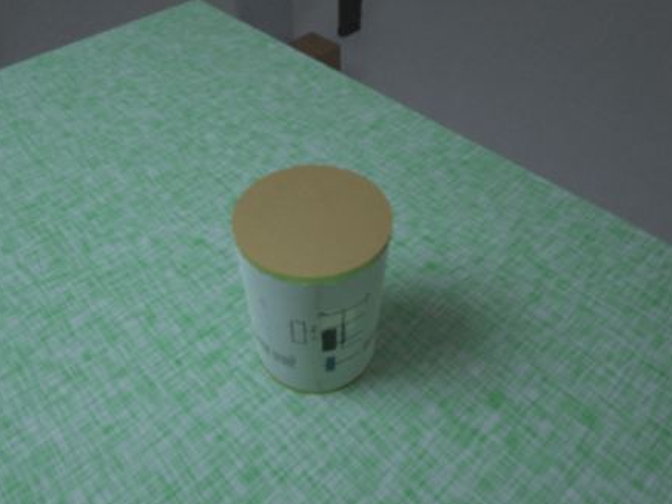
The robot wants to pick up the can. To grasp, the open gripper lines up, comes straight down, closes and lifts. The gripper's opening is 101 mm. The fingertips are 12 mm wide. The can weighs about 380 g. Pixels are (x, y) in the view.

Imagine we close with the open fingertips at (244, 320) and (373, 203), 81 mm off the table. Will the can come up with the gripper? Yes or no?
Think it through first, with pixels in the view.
Way in: clear.
The fingers overlap it by 29 mm from their tips.
Width at the pads: 73 mm
Once gripped, the pads press on it head-on.
Weight: about 380 g
Center of mass: (314, 289), 1 mm horizontally from the middle of where it's gripped
The pads can hold that.
Answer: Yes
